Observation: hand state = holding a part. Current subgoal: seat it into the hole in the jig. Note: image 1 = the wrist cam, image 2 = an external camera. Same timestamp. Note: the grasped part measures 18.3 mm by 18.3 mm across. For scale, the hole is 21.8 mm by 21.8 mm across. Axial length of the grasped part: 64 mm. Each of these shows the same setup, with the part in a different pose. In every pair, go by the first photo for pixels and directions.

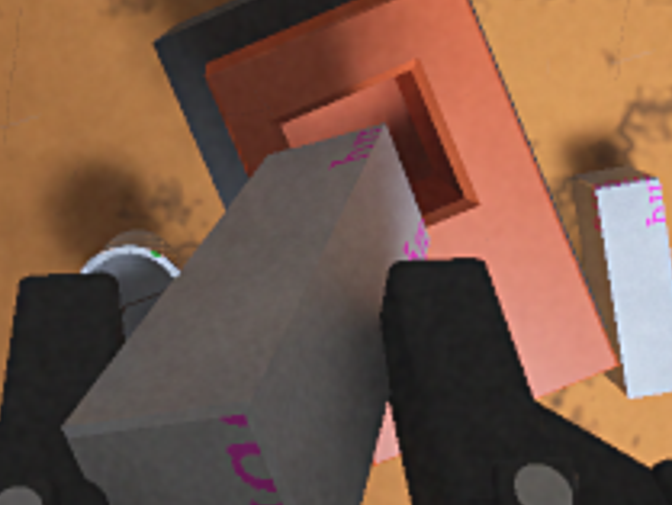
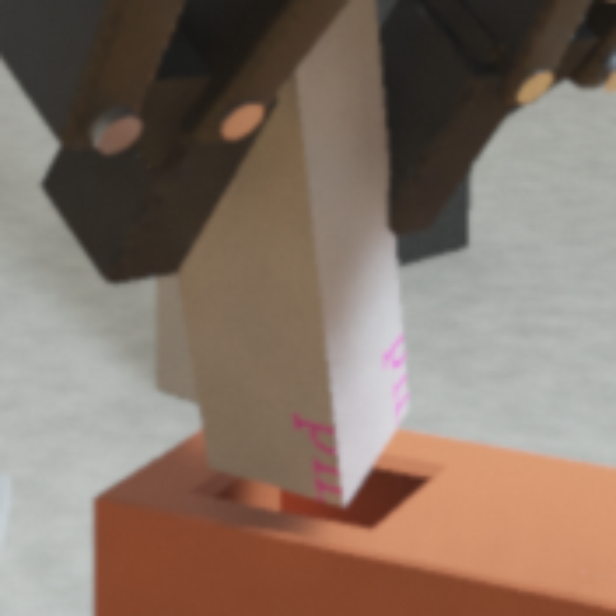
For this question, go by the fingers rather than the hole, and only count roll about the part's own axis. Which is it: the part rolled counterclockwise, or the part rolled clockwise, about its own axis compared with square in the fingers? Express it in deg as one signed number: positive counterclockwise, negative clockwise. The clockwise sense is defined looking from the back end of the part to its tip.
21.9
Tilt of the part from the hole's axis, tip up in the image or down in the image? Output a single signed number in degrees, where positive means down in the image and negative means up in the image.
-12.2
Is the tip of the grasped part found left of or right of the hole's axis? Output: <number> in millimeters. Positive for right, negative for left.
-5.1
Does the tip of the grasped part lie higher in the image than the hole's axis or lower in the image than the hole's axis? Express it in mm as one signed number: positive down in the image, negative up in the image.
3.3
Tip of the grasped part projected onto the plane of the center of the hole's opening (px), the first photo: (341, 184)

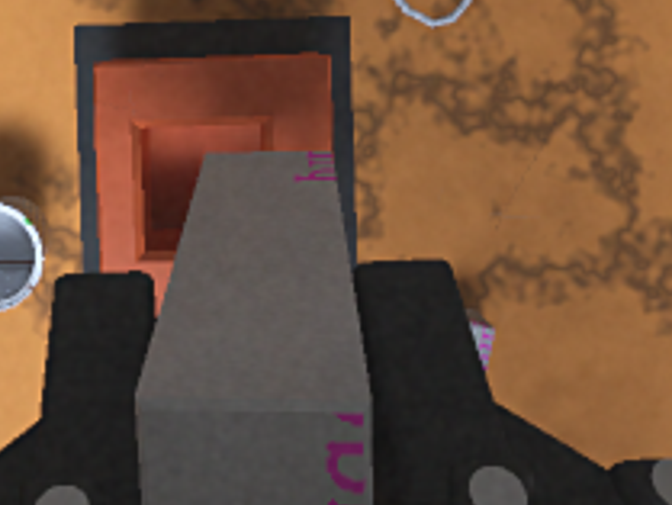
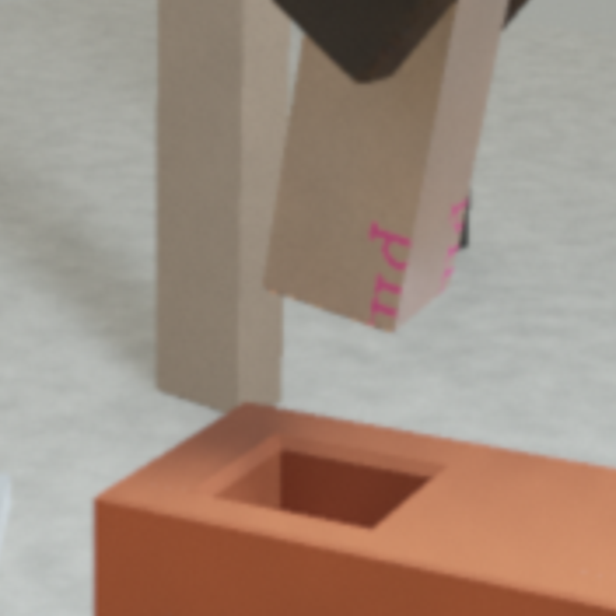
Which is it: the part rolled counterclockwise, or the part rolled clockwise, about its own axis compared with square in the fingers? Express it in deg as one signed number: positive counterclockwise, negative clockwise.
0.8
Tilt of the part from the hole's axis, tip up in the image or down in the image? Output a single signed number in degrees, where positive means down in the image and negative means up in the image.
-10.6
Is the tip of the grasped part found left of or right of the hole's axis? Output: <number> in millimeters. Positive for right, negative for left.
10.2
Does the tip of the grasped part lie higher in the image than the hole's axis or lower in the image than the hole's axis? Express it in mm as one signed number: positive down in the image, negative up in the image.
-0.7
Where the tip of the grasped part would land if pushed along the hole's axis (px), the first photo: (262, 185)

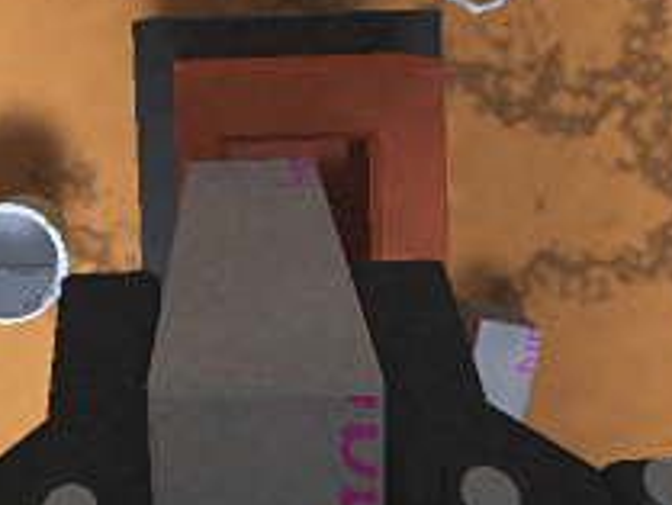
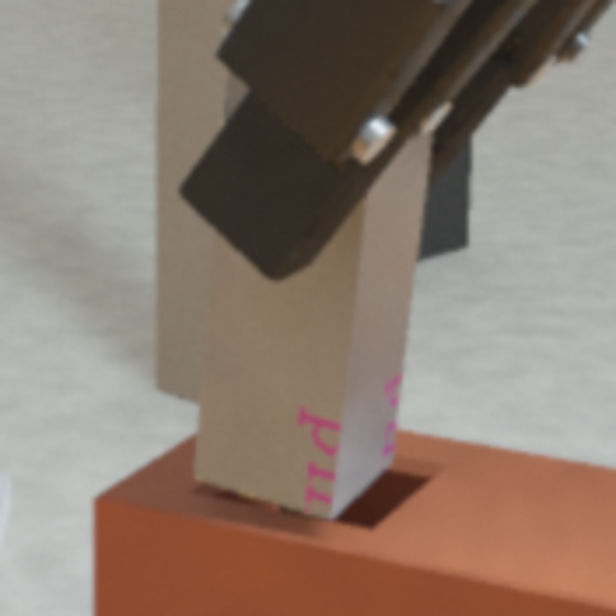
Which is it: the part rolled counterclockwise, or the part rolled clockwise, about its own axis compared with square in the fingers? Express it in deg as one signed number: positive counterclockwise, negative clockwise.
0.2
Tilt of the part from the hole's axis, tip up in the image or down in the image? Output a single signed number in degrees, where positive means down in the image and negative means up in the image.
-6.3
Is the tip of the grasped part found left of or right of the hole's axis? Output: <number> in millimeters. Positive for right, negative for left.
-7.7
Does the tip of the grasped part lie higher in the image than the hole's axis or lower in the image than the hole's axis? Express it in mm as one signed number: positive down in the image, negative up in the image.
0.0
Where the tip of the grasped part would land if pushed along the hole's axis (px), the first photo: (250, 213)

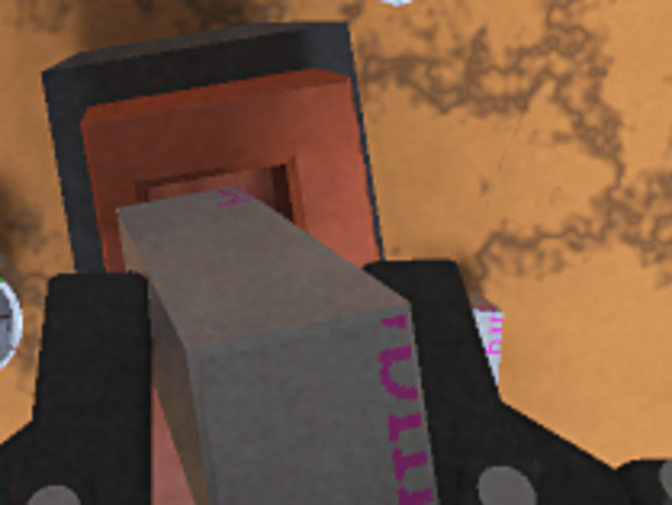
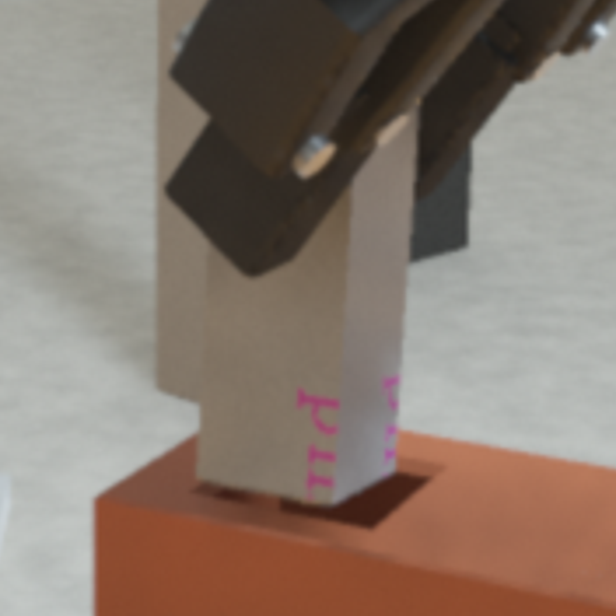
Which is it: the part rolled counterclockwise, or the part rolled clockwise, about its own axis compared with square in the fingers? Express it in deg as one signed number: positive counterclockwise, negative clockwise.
6.8
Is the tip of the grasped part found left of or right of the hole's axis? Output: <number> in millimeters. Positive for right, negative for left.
-6.4
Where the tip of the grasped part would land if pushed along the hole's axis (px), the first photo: (185, 253)
